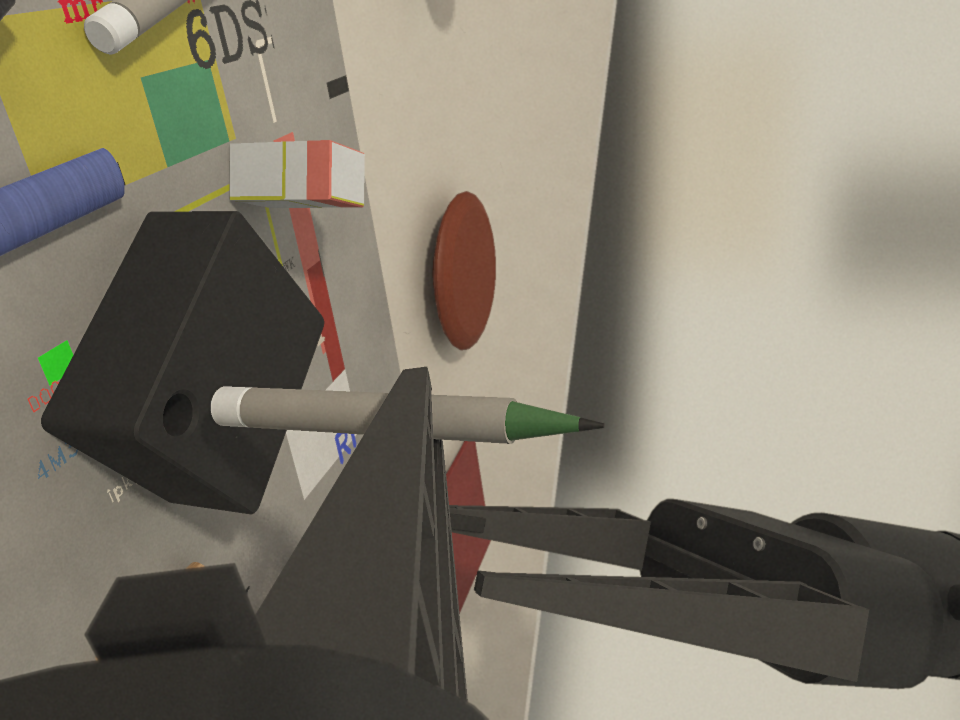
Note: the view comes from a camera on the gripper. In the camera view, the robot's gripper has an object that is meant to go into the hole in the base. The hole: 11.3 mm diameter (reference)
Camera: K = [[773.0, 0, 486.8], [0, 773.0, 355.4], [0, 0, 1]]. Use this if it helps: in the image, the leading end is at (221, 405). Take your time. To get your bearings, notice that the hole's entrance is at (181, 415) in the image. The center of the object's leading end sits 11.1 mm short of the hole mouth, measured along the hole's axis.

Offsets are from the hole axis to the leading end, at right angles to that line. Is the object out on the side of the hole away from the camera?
Yes

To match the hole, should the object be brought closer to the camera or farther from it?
Closer

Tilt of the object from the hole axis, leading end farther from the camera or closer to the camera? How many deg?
3.3 deg farther

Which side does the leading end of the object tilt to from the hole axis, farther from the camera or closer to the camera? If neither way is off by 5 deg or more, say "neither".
neither

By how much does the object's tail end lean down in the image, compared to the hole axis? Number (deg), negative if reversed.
-1.9
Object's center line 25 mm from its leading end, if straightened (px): (304, 413)
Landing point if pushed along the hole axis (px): (186, 402)
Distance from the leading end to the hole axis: 3.6 mm
